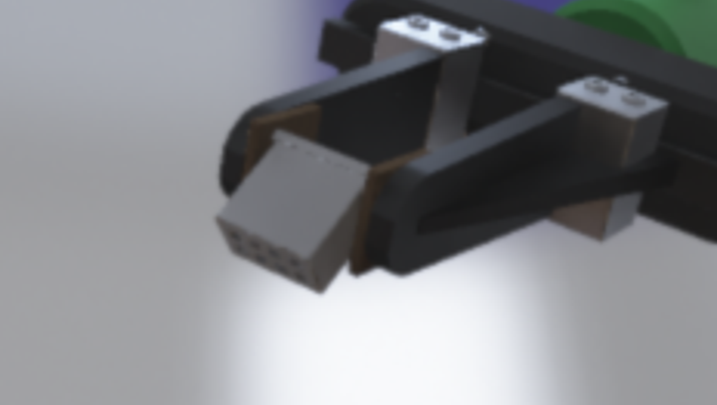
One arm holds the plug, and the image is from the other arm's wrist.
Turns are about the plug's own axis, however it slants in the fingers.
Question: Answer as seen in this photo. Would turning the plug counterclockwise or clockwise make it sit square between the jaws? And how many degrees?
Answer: clockwise, 1 deg
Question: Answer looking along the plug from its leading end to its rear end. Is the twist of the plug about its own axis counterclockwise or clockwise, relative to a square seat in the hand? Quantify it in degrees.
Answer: counterclockwise, 1 deg
